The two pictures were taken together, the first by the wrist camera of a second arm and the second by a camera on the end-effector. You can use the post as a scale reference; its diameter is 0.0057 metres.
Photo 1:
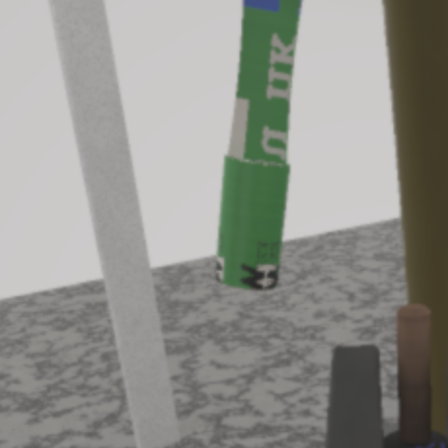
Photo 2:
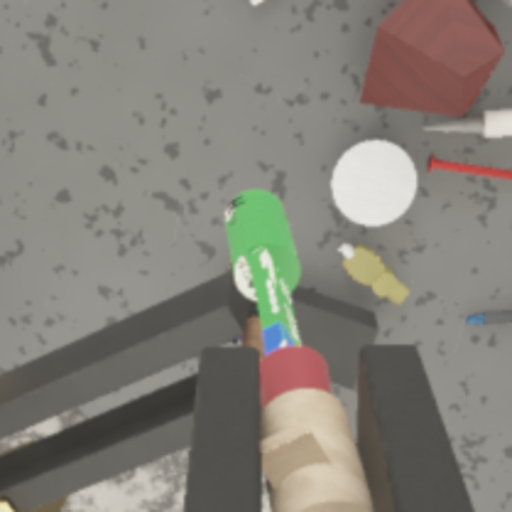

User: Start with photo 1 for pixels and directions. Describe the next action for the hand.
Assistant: Tilt the grasped piece's tail end 10° left, pivoting on its leading end. Move the grasped piece 28.5 mm right and 17.4 mm toward the camera. Then slide it straight on.
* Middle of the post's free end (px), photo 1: (413, 306)
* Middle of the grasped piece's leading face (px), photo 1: (246, 283)
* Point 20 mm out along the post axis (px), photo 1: (411, 180)
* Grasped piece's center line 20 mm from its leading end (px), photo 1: (256, 169)
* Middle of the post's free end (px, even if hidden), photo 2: (254, 374)
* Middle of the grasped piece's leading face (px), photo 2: (254, 217)
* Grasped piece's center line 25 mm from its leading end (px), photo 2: (269, 283)
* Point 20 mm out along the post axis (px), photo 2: (254, 421)
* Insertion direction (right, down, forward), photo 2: [-0.04, -0.48, 0.88]
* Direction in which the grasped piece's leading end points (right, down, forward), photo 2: [-0.14, -0.60, 0.78]
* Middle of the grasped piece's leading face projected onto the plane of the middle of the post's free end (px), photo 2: (254, 215)
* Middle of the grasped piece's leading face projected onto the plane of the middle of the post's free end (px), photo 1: (246, 289)

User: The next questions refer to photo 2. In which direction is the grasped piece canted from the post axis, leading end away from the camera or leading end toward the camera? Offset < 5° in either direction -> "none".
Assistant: Toward

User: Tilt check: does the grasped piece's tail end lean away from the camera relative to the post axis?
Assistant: Yes
